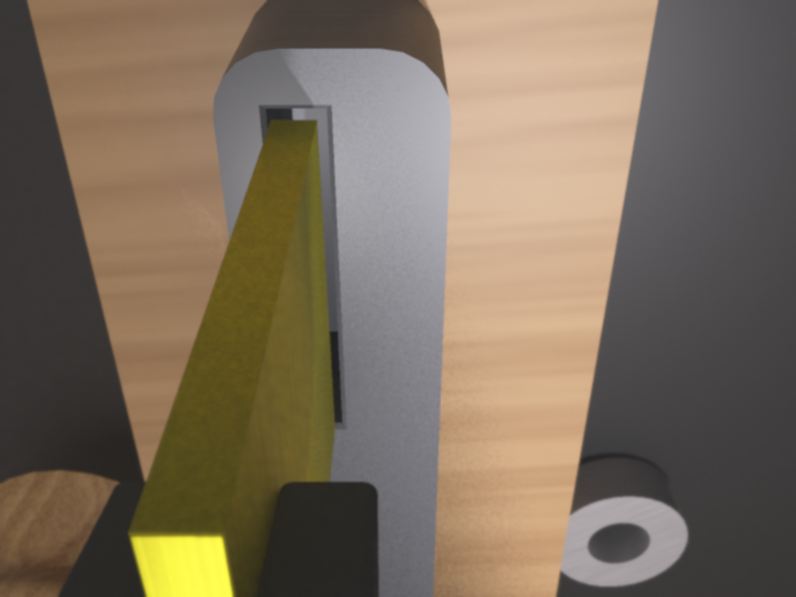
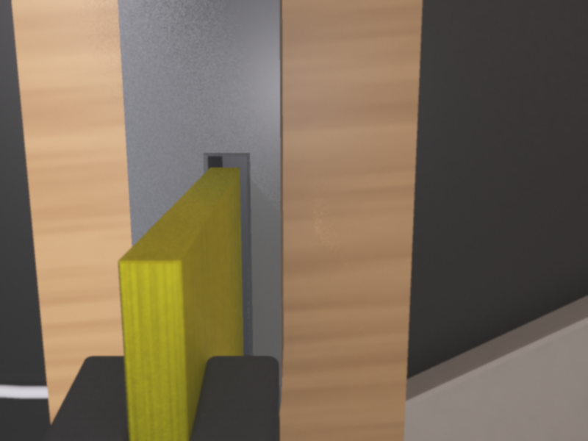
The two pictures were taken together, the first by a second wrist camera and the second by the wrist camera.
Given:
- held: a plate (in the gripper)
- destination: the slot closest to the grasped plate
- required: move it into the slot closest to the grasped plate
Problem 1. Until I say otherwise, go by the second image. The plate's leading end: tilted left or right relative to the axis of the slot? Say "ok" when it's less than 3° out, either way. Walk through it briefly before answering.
Leading end at (228, 294)
50 mm back along its center line: (187, 430)
If it were straight, that would be at (185, 428)
The difference has a component of 2.1 px right
At about 8.13 px/mm, that's 2.1 / 8.13 = 0.3 mm
Its back end leans asin(0.3 / 50) = 0° that way
=> ok
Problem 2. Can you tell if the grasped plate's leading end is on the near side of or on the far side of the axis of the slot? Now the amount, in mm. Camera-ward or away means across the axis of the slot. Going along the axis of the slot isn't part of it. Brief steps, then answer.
The second image: leading end at (228, 294), slot at (229, 286)
The first image: leading end at (307, 293), slot at (308, 288)
Let g be the gap along the axis, d the offset away from the second image's camera, and s the offset to the right in the second image
s ≈ 0.2 mm
In the second image it looks 1.6 mm out along the axis: 0.33 g + 0.94 d = 1.6
In the first image it looks 0.7 mm out along the axis: 0.56 g - 0.82 d - 0.1 s = 0.7
Solving: g = 2.5 mm, d = 0.8 mm
=> far side, 0.8 mm
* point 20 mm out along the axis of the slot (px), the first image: (294, 376)
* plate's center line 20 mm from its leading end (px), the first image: (291, 384)
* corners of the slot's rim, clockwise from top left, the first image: (264, 110), (326, 110), (342, 425), (294, 425)
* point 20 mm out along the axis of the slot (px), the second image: (217, 323)
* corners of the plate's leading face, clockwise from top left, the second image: (210, 167), (239, 167), (244, 410), (217, 410)
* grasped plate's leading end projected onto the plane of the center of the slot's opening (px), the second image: (229, 290)
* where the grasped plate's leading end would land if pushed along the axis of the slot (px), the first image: (308, 283)
